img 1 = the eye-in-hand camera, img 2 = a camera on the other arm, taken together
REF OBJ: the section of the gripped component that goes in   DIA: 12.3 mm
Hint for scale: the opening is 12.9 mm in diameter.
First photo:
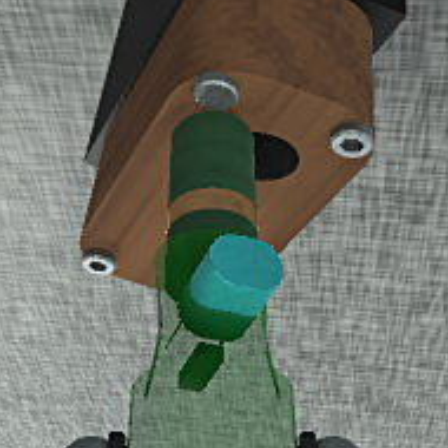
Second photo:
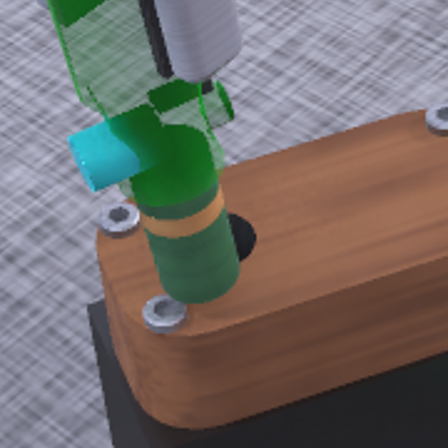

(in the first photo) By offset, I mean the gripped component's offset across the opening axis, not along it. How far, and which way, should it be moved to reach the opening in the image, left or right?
7.4 mm right
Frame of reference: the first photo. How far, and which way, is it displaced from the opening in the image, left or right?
7.4 mm left
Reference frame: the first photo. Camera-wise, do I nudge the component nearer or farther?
farther
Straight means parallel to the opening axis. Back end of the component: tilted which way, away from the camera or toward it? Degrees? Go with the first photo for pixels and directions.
Toward the camera, 4°
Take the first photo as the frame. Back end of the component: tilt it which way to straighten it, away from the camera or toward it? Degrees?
Away from the camera, 4°
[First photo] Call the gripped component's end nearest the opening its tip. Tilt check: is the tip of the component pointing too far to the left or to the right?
left
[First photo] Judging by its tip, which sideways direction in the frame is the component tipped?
Left
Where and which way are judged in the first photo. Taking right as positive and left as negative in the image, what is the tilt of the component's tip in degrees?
-6°
